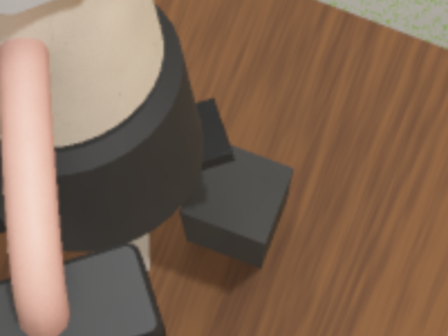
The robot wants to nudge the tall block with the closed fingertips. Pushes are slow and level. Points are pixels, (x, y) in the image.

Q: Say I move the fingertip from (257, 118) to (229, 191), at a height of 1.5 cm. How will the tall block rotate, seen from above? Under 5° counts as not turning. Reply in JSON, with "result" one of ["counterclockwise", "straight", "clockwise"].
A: {"result": "counterclockwise"}
